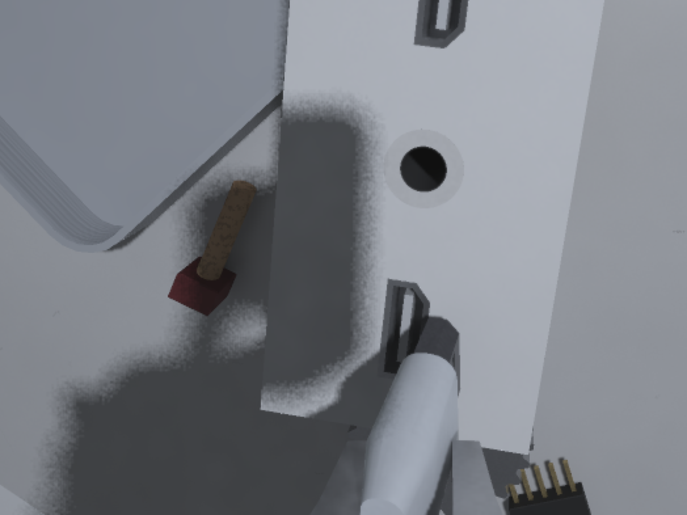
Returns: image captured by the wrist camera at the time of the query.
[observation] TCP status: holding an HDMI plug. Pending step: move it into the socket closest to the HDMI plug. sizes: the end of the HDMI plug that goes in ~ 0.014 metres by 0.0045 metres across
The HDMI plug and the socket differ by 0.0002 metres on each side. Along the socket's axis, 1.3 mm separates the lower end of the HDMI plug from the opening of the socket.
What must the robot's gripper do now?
Swing the HDMI plug's tail end 7° right and 9° towards the camera, pivoting on its tip. Turn it 7° clockwise, as seen from its tail end. Shift the HDMI plug 7 mm left and 2 mm towards the camera. Then slide it straight in.

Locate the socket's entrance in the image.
(404, 331)

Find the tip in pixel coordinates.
(445, 358)

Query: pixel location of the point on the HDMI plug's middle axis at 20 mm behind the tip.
(407, 469)

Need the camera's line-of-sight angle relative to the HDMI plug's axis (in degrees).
41°

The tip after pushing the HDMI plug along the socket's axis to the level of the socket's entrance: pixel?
(446, 353)
